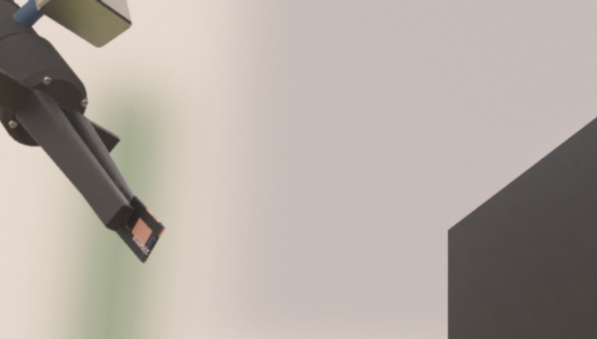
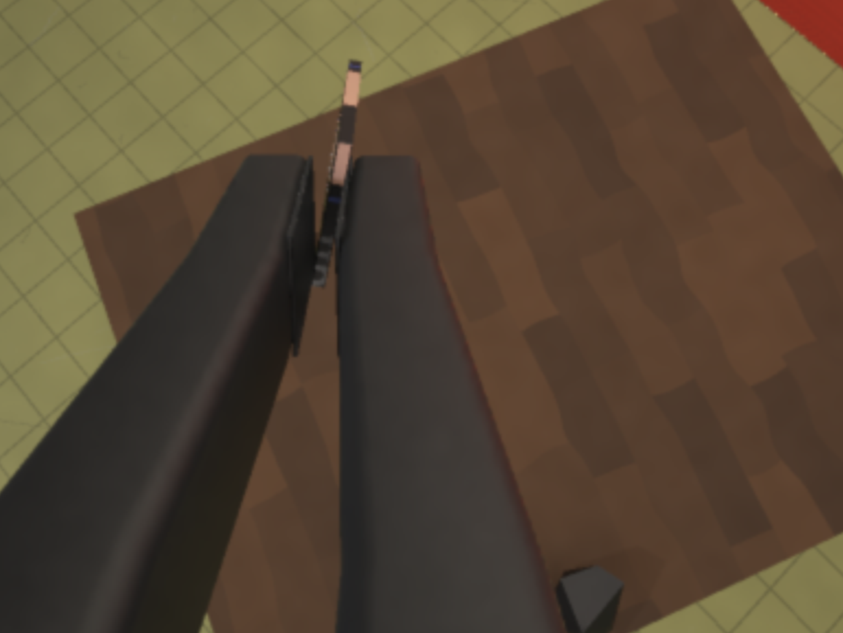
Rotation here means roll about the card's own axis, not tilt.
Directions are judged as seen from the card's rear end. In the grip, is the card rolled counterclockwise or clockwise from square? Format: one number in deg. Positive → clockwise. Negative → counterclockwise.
+11.1
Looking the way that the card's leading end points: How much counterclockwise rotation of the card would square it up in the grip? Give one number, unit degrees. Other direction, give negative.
+11.1
